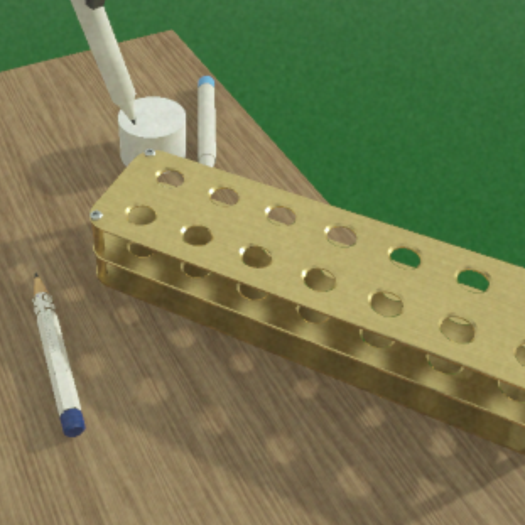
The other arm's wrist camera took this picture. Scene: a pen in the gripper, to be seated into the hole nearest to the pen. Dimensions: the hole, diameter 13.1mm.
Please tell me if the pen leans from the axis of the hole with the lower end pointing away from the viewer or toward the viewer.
Away
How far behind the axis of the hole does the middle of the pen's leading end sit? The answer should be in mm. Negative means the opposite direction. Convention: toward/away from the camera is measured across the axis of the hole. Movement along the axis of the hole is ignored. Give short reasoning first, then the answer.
Lower end at (134, 124), hole at (141, 213)
Gap along the axis ≈ 43.7 mm
Pushed straight in, it lands at (139, 199)
Its miss has a component of 14.3 px away from the viewer
Scale that way ≈ 1.48 px/mm
Offset = 14.3 / 1.48 = 9.7 mm
Final answer: +9.7
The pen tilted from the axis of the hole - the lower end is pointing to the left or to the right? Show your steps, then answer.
Lower end at (134, 124)
50 mm back along its center line: (98, 32)
If it were straight, that would be at (128, 18)
The difference has a component of 30.6 px to the left
At about 2.65 px/mm, that's 30.6 / 2.65 = 11.5 mm
Its top leans asin(11.5 / 50) = 13° that way, so its lower end points to the right
Final answer: Right
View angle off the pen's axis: 47 deg
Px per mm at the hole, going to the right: 2.2
